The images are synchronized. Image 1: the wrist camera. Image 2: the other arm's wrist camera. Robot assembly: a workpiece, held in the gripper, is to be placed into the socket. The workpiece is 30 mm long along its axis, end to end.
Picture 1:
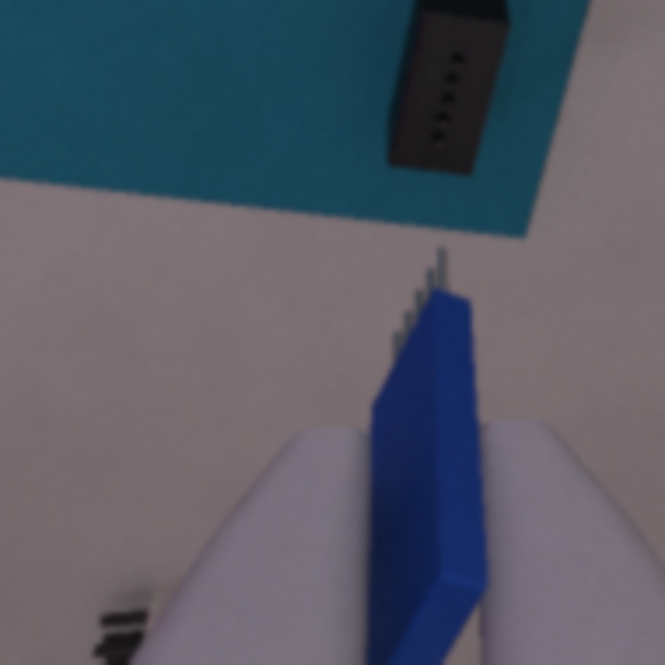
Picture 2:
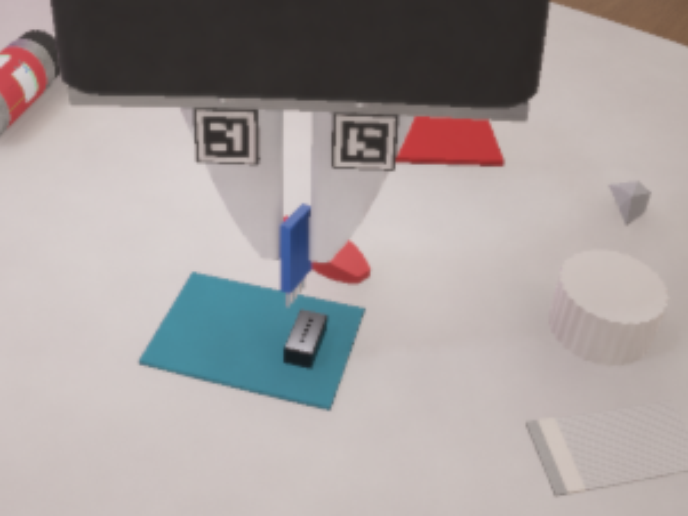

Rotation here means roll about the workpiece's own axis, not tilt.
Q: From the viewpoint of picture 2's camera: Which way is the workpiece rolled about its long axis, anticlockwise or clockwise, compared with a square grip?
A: clockwise
